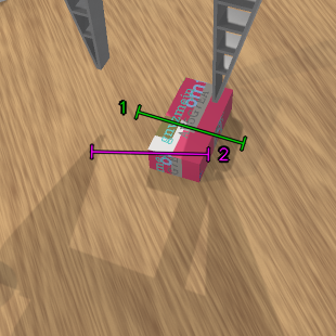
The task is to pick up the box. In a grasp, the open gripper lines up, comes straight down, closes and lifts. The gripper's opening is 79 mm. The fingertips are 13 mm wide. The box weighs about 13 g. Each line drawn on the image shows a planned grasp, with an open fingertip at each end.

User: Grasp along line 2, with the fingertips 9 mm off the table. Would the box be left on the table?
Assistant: Yes.
